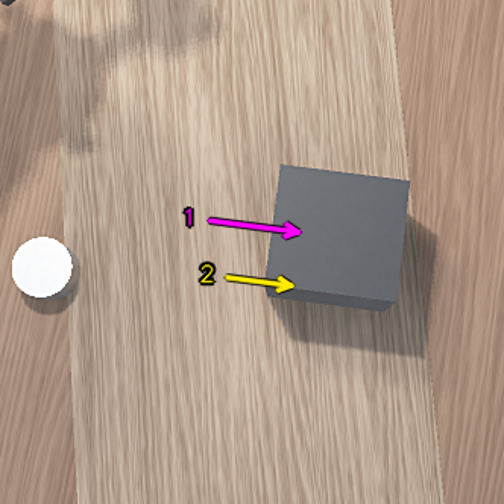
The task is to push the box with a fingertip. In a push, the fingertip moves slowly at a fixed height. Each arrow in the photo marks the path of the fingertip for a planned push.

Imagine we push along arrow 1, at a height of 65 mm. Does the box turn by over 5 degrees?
No.
